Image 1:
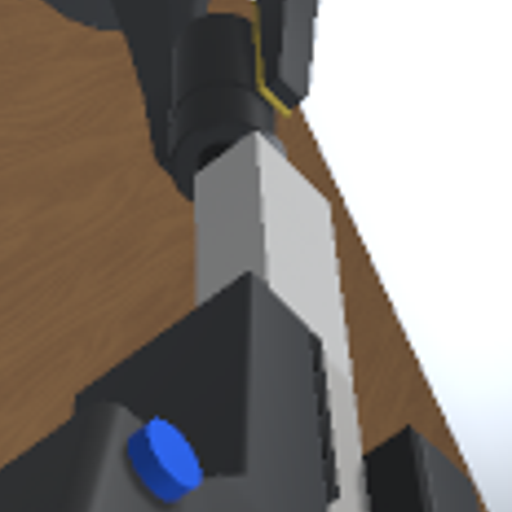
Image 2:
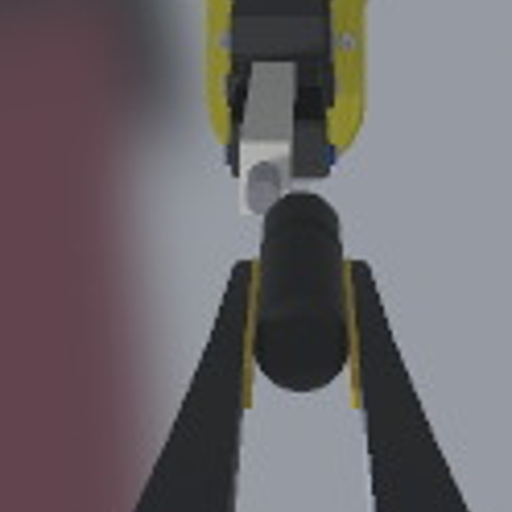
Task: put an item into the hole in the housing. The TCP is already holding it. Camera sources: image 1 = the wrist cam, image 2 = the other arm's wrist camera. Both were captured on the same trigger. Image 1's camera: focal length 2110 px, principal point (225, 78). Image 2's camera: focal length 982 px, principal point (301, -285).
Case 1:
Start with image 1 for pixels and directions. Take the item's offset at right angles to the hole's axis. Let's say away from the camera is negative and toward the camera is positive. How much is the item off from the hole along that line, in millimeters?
+4.6 mm
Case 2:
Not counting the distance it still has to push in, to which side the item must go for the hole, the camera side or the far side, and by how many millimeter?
To the far side, 4.6 mm.
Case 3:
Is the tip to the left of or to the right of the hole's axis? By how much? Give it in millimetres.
Right, 3.4 mm
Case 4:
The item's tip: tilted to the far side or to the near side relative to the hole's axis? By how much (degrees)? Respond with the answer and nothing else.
Near side, 1.6 degrees
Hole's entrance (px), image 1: (224, 167)
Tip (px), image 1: (259, 154)
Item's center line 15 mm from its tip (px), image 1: (265, 240)
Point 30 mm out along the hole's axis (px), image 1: (228, 339)
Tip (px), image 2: (262, 198)
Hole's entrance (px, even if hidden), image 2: (301, 229)
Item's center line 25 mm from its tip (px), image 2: (269, 129)
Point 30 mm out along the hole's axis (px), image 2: (301, 135)
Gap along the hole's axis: 5.7 mm
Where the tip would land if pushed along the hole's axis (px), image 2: (260, 218)
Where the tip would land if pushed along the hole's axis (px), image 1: (257, 125)
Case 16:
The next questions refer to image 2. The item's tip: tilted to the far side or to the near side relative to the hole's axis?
Near side
